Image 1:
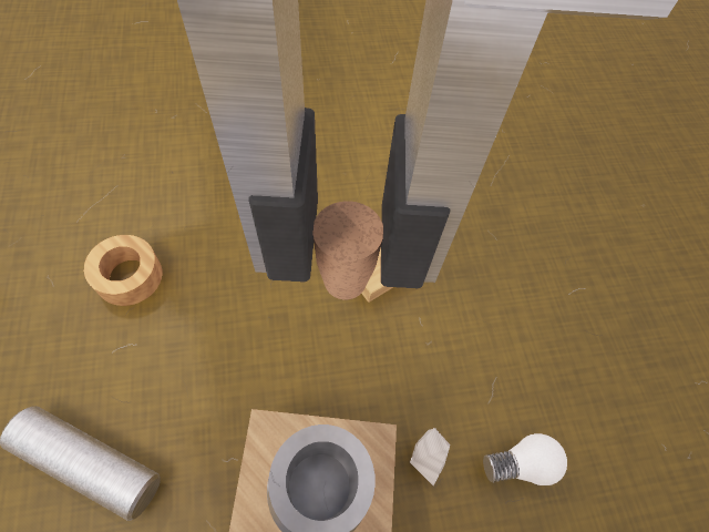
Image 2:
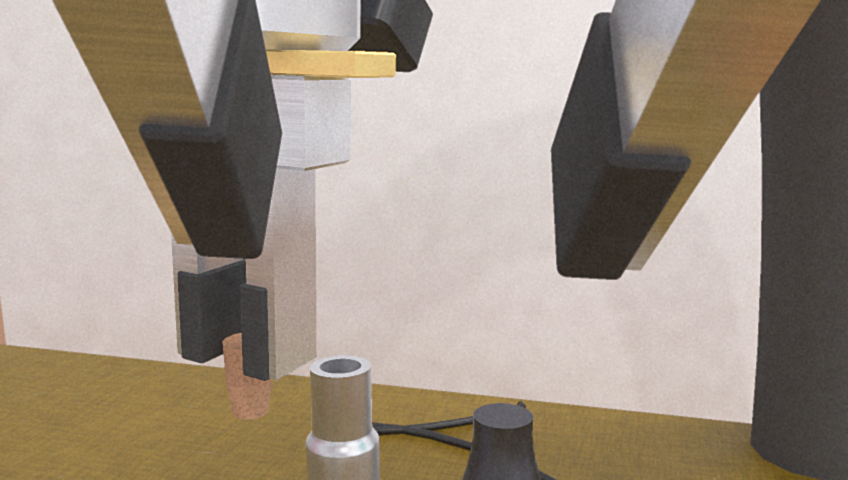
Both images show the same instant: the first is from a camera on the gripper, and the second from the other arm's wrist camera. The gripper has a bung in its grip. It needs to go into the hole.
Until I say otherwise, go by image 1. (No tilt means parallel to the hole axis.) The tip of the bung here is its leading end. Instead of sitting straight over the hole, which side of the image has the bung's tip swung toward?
Right

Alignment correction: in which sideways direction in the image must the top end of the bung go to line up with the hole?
Right

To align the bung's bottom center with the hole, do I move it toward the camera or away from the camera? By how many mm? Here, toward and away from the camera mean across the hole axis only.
toward, 44.4 mm

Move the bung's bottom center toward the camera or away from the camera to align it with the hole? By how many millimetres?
toward, 44.4 mm

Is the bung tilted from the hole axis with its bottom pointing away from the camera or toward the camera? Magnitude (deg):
toward, 1 degree
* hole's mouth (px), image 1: (322, 479)
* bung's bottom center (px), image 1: (345, 280)
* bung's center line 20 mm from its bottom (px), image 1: (347, 236)
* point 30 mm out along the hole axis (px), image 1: (328, 464)
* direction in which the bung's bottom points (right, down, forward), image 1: [-0.04, 0.48, 0.87]
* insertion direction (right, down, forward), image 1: [-0.09, 0.46, 0.88]
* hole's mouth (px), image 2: (340, 365)
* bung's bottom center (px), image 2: (250, 411)
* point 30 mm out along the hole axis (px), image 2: (338, 282)
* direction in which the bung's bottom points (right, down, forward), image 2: [-0.03, 0.97, 0.23]
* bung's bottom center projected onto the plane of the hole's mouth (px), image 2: (250, 412)
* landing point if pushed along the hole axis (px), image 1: (345, 281)
